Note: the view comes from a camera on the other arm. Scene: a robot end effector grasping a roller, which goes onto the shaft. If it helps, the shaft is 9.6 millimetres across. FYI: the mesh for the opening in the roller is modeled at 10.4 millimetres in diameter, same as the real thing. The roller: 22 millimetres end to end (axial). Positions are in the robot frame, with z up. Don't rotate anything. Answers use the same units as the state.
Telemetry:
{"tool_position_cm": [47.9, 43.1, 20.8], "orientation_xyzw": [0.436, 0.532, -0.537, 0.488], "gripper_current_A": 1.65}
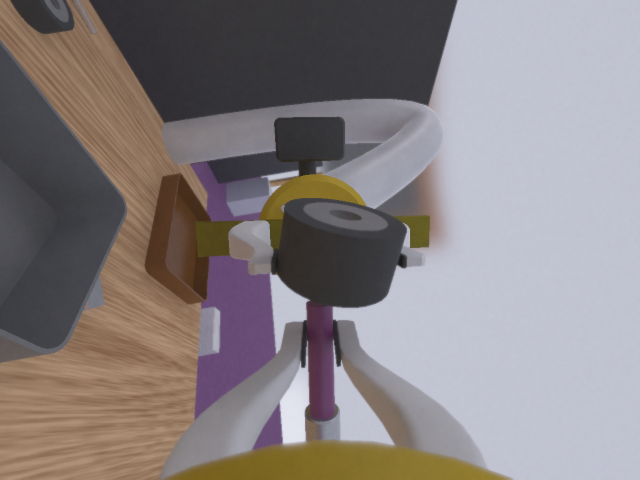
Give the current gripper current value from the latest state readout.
1.65 A

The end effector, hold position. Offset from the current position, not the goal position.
[0.0, 0.0, 0.0]
